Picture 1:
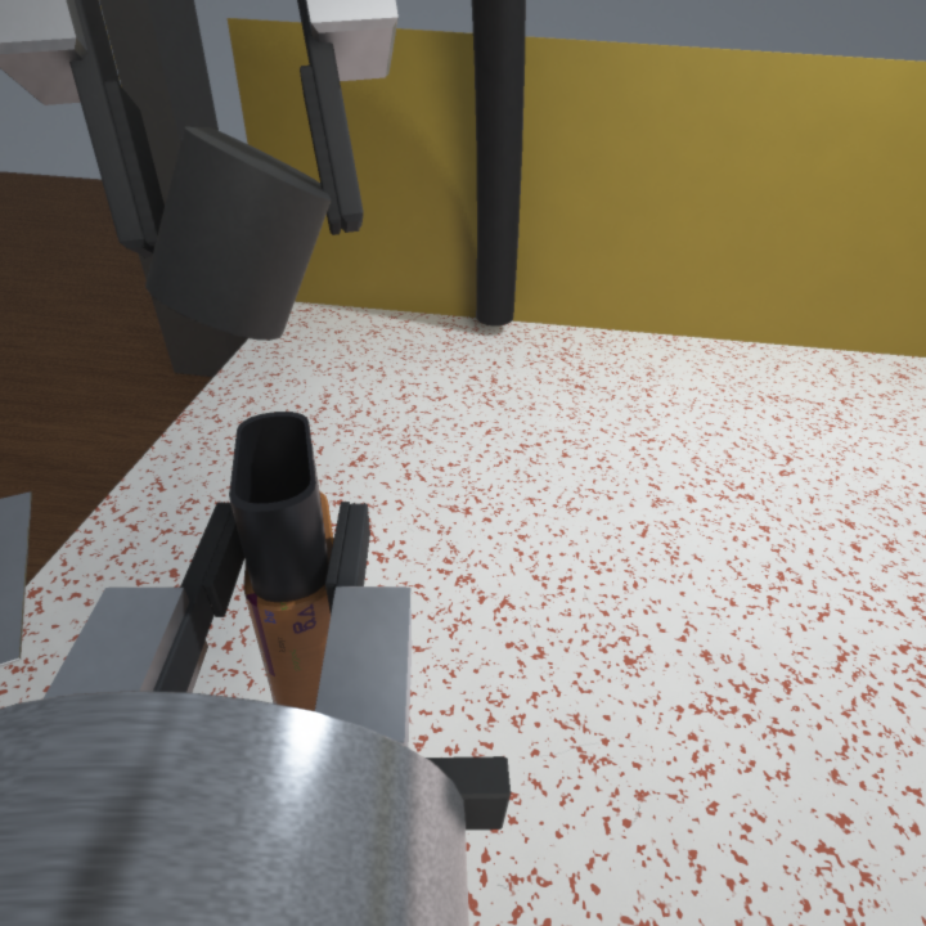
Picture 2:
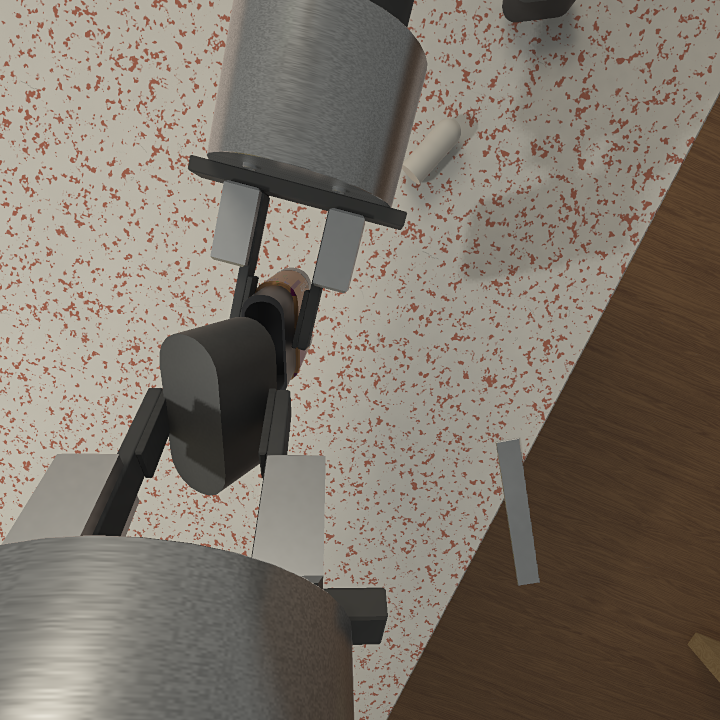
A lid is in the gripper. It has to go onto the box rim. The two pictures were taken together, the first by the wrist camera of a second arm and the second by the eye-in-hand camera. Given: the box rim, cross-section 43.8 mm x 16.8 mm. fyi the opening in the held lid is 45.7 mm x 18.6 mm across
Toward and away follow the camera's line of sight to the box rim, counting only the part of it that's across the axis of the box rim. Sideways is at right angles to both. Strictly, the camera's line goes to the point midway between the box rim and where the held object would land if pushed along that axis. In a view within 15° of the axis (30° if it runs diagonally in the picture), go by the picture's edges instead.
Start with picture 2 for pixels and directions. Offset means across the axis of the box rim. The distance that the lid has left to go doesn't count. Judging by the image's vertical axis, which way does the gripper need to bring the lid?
Up
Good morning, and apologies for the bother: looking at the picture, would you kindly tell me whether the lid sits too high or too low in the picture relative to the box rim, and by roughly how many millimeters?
Too low, by 3.3 mm
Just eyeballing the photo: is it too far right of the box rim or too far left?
It's too far right.
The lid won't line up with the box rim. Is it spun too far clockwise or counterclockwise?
It's spun 2° too far clockwise.
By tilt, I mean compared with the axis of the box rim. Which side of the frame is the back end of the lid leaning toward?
Left
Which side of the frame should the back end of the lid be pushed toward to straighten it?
Right
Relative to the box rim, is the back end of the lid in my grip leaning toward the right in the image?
No
